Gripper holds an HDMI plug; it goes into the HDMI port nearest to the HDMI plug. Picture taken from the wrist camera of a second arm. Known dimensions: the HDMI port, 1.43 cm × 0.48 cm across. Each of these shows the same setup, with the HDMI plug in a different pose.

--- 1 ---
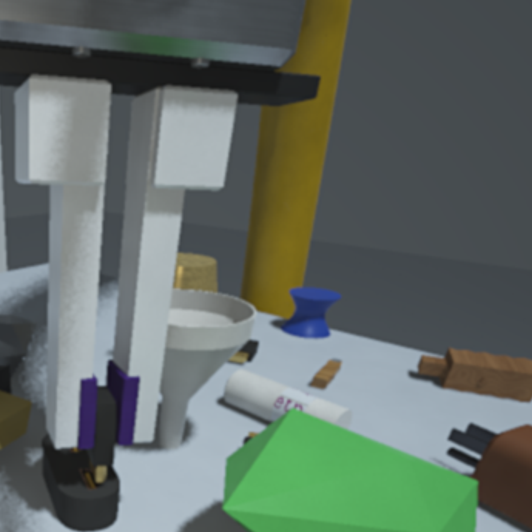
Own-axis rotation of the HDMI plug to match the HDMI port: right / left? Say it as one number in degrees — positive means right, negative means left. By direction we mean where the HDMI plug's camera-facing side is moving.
4
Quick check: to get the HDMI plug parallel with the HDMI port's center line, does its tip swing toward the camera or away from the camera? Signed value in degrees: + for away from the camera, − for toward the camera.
2

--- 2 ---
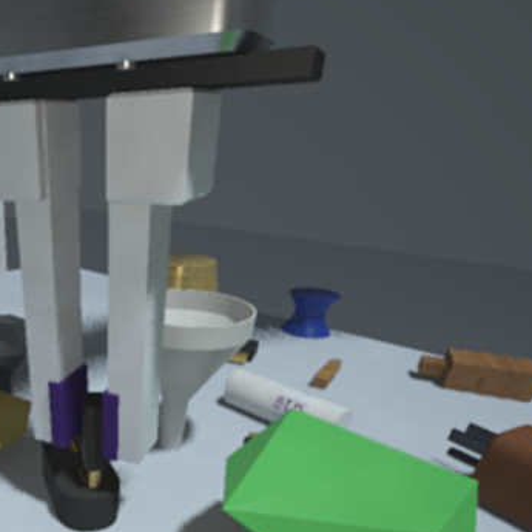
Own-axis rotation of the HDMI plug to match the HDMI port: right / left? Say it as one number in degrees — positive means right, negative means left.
10
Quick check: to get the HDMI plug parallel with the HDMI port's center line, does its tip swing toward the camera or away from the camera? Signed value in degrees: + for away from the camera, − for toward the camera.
4
